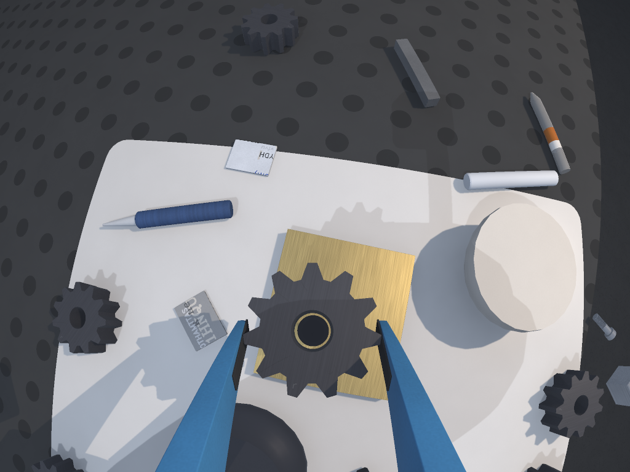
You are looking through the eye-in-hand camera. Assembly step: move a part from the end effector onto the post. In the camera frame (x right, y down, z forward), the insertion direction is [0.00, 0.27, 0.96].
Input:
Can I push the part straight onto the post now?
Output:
Yes. It's lined up and straight, so push it straight on.
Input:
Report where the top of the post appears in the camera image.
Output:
(313, 330)
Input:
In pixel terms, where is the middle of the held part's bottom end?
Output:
(312, 331)
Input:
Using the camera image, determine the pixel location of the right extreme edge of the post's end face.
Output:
(324, 330)
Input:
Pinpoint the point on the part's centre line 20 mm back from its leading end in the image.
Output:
(312, 331)
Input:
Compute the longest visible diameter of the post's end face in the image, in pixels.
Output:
23 px
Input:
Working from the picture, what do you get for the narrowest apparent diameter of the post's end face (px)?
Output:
22 px
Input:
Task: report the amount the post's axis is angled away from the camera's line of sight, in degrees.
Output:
1°
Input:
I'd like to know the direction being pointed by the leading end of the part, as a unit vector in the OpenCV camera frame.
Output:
[0.00, 0.27, 0.96]
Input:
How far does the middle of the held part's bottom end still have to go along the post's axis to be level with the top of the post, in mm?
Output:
Can't tell exactly when looking along the axis: about 0 to 11 mm. A side view would settle it.
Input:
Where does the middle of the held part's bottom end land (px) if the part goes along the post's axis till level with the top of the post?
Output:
(312, 331)
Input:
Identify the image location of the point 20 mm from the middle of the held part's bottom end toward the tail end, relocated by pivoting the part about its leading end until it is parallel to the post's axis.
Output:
(311, 331)
